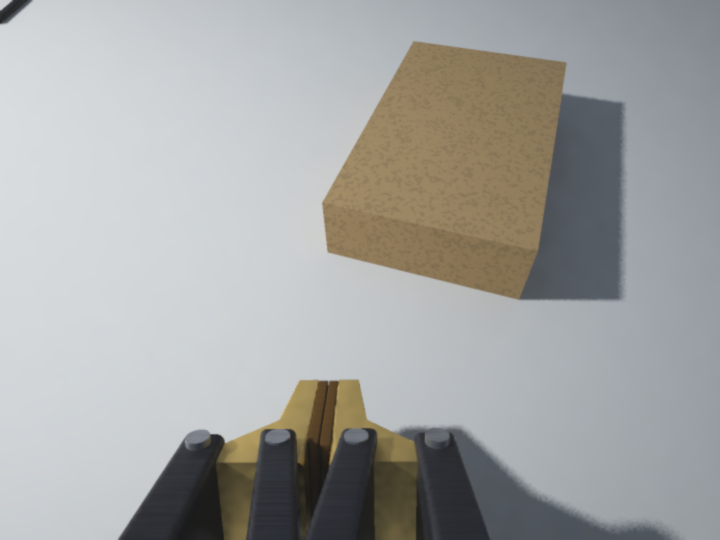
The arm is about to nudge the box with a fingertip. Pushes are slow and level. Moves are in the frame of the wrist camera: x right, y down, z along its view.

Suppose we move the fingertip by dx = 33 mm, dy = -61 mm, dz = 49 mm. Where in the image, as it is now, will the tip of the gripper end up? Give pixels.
(433, 197)

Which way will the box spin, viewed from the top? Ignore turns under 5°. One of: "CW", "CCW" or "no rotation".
no rotation
